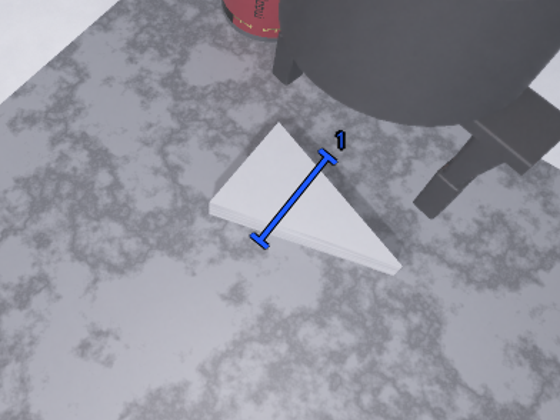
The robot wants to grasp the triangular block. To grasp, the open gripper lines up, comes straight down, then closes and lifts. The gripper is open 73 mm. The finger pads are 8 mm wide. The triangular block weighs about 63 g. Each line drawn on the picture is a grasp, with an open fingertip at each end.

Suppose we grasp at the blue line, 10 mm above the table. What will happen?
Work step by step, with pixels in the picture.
Open fingertips: [259, 240] and [327, 156]
Way in: clear.
The fingers overlap it by 8 mm from their tips.
Width at the pads: 49 mm
Once gripped, the pads press on it about 20° from head-on.
Weight: about 63 g
Center of mass: [292, 199], 0 mm horizontally from the middle of where it's gripped
The pads can hold that.
Answer: It's held firmly, and lifts cleanly.
